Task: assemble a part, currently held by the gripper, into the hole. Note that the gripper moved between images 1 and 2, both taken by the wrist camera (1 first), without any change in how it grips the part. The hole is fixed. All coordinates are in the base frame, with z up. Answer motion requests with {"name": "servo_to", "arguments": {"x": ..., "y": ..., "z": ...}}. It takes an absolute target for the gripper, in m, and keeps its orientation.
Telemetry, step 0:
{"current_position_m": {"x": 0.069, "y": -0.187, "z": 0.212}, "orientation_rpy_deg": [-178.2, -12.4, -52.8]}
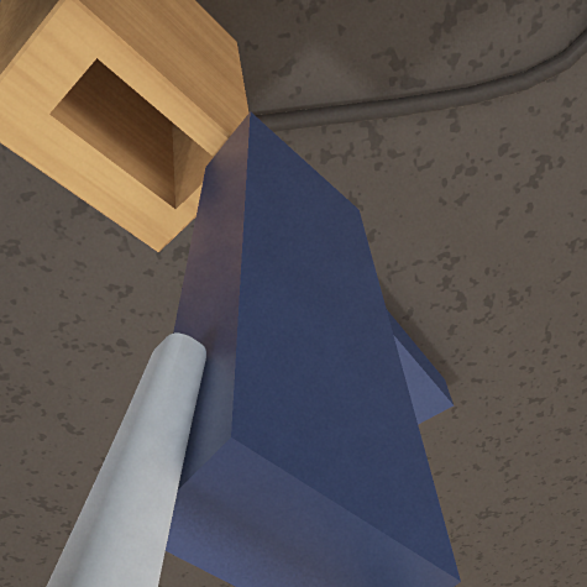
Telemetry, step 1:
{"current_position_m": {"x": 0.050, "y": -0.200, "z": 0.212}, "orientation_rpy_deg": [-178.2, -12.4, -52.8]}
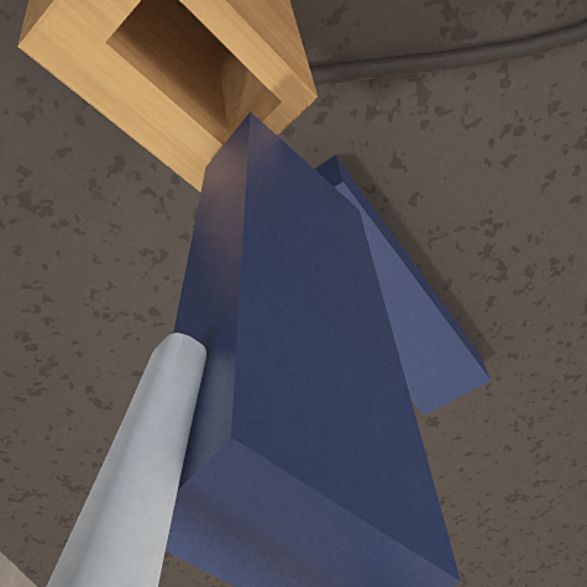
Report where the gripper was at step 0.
{"x": 0.069, "y": -0.187, "z": 0.212}
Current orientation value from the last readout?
[-178.2, -12.4, -52.8]
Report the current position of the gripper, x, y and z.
{"x": 0.050, "y": -0.200, "z": 0.212}
